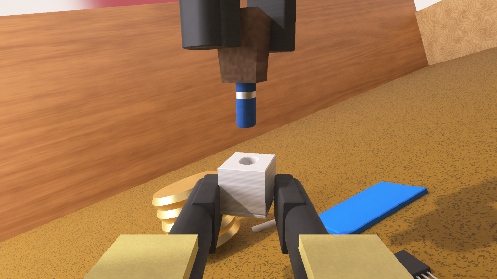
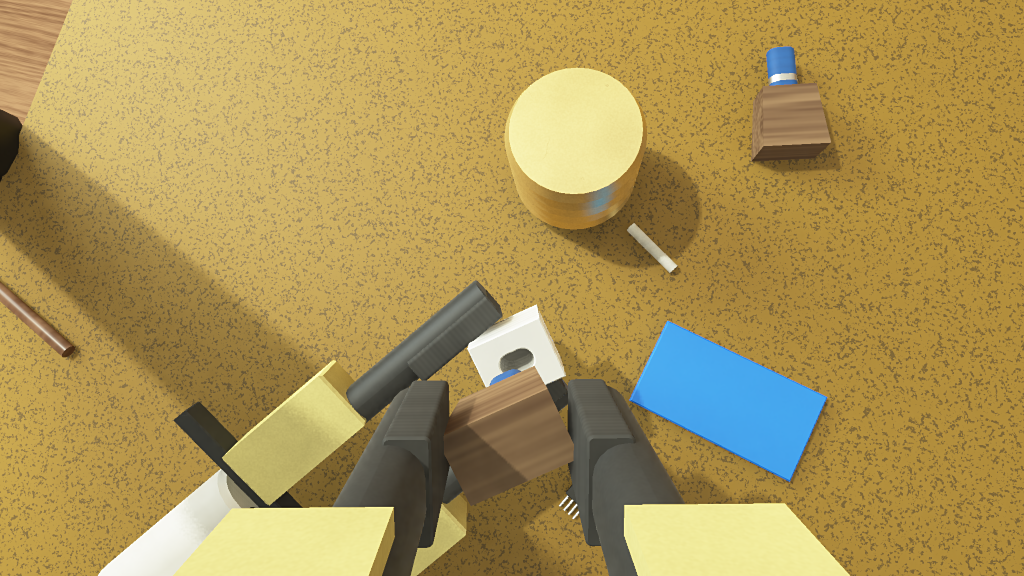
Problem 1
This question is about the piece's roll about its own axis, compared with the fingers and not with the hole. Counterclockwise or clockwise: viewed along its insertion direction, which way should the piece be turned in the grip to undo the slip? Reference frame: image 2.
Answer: It should be turned clockwise in the grip.
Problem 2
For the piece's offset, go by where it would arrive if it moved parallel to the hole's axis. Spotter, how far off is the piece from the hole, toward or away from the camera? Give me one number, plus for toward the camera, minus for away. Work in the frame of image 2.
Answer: -1.5 mm
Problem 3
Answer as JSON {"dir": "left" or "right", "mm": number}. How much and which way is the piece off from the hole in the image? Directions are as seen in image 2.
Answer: {"dir": "left", "mm": 2.9}
